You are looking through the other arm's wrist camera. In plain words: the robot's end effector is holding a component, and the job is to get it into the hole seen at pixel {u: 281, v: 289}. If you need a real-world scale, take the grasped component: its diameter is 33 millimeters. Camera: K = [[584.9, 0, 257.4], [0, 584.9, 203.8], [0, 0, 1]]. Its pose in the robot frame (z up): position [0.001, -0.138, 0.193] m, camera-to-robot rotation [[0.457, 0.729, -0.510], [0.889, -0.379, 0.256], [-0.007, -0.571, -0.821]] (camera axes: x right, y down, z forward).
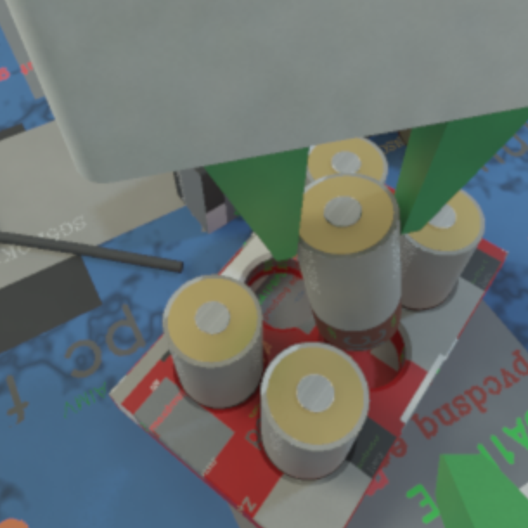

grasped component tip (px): (356, 311)
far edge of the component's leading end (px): (361, 274)
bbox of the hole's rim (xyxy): [242, 255, 321, 326]
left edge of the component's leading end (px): (314, 307)
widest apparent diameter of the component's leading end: 87 px
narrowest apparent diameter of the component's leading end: 77 px
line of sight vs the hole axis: 27°
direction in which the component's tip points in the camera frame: [0.20, 0.62, 0.76]
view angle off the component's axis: 29°
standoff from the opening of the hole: 18 mm
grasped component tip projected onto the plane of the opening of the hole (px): (350, 330)
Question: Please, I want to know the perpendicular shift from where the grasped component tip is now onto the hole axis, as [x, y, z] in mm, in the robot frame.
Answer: [-28.9, -16.2, 0.0]
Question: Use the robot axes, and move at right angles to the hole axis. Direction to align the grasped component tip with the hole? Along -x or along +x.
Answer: -x
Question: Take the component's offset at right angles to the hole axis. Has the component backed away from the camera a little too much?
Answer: No
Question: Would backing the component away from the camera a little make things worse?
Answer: No
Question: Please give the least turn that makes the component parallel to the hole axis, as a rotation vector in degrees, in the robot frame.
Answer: [-8, 9, 0]
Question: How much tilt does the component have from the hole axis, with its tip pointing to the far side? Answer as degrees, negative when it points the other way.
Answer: -2
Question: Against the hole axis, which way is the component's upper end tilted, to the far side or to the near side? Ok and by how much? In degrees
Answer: 2° to the far side
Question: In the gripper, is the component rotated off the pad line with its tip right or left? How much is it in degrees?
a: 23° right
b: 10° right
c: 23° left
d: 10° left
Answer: b
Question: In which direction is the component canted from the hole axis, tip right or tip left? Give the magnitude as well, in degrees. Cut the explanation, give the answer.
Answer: 12° right
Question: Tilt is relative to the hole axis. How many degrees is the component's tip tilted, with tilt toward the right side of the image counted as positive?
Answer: 12°
